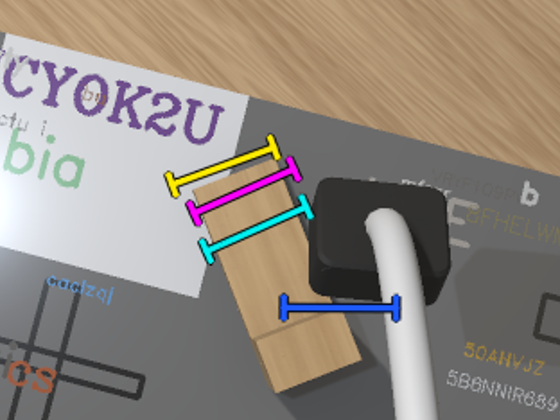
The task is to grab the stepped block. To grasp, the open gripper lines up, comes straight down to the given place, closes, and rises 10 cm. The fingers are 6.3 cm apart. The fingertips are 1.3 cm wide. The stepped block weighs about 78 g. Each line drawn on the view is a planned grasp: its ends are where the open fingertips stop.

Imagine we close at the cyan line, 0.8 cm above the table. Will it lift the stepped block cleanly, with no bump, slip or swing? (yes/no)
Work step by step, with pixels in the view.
Open fingertips: (206, 251) and (306, 206)
Way in: clear.
The fingers overlap it by 0.6 cm from their tips.
Width at the pads: 5.0 cm
Once gripped, the pads press on it head-on.
Weight: about 78 g
Center of mass: (283, 299), 4.3 cm horizontally from the middle of where it's gripped
The pads can hold that.
Answer: yes
